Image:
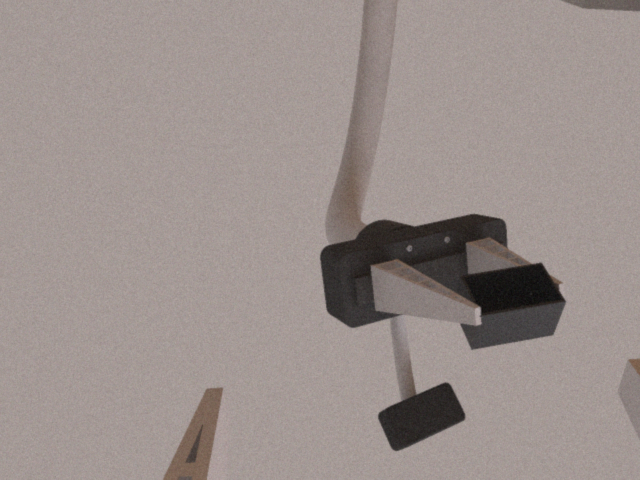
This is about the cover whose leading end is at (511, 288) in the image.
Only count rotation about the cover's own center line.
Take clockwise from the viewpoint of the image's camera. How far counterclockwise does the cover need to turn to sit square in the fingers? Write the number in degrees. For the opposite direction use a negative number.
12.9

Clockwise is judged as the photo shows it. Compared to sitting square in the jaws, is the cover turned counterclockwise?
No

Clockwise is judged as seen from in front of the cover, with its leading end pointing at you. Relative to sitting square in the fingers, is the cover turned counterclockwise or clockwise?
Clockwise
